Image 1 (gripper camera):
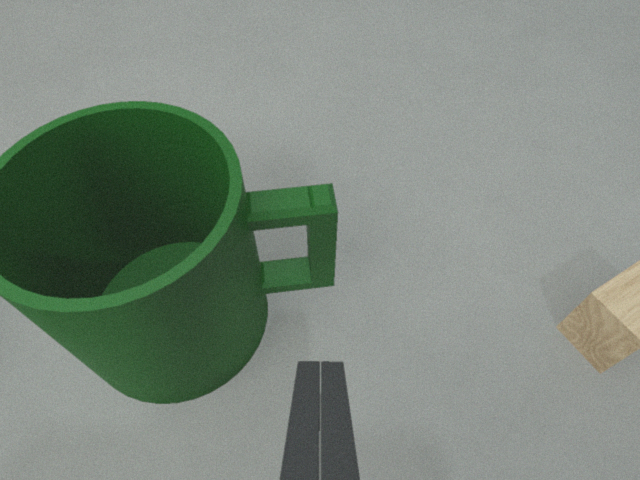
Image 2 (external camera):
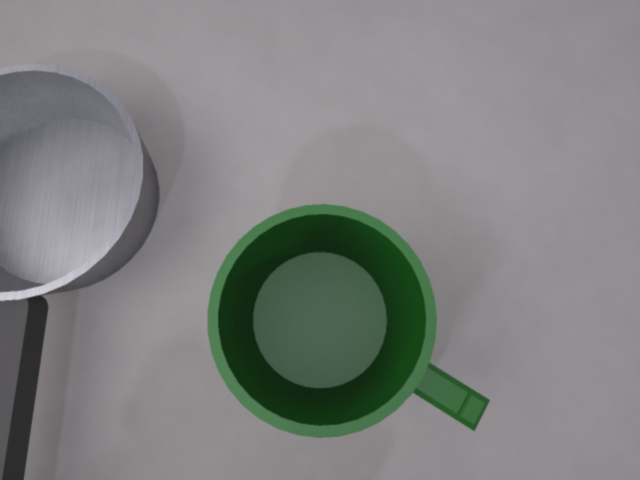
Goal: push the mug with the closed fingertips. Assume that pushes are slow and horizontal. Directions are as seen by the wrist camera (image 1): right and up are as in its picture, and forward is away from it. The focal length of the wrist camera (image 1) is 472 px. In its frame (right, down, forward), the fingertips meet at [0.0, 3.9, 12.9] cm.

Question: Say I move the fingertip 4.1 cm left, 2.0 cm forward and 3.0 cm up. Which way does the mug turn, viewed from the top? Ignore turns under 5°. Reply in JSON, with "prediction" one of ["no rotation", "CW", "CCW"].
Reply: {"prediction": "no rotation"}
